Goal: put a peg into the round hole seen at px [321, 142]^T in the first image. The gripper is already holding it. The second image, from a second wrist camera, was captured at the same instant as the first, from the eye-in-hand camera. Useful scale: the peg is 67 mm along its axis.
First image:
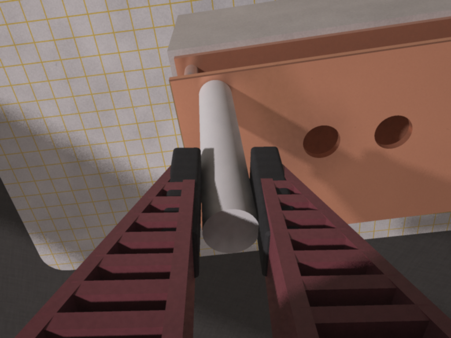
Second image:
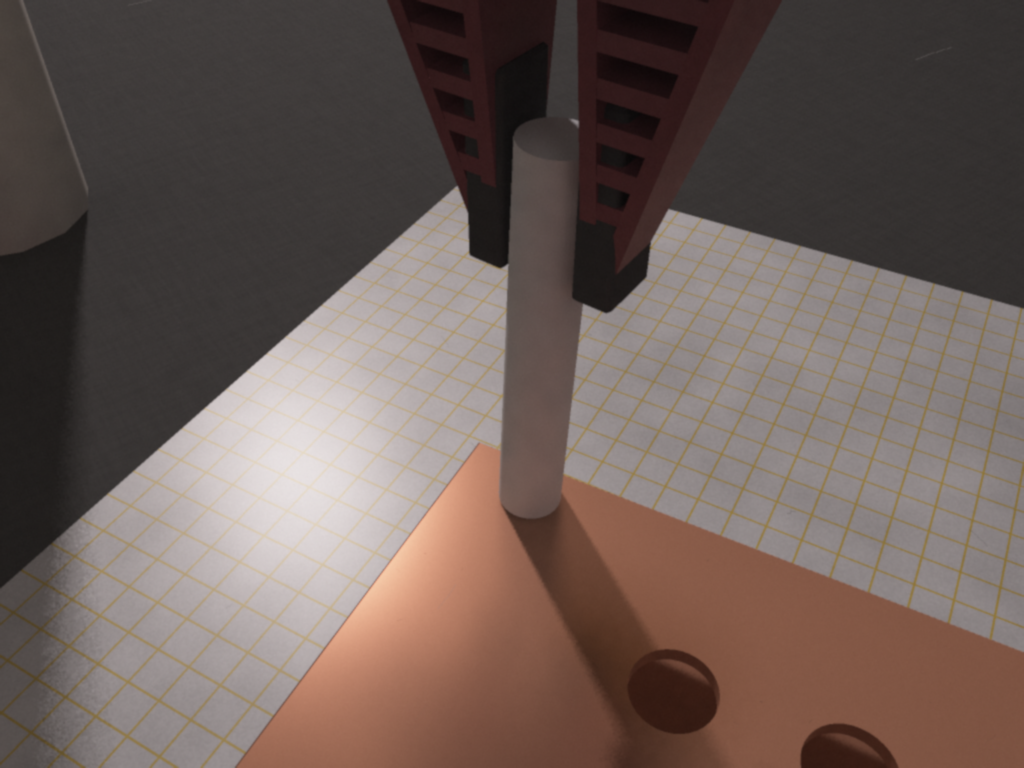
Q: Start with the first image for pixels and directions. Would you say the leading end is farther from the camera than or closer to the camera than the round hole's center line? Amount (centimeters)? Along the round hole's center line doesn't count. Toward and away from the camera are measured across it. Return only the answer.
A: 2.84 cm closer
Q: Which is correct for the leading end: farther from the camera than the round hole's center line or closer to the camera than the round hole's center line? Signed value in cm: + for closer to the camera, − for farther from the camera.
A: 2.84
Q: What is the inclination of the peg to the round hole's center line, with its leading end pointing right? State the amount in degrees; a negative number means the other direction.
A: -2
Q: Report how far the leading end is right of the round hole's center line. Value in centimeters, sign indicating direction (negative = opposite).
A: -3.00
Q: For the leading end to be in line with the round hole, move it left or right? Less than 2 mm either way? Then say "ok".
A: Right
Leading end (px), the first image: (215, 95)
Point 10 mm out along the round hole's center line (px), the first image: (328, 156)
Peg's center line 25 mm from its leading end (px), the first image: (219, 130)
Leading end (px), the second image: (529, 493)
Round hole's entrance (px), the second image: (673, 690)
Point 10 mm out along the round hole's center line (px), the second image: (682, 652)
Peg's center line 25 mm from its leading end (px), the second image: (538, 388)
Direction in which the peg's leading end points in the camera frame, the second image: [-0.04, 0.73, 0.69]
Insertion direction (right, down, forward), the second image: [0.00, 0.73, 0.68]
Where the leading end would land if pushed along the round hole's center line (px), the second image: (529, 495)
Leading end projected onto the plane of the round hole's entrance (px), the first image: (215, 95)
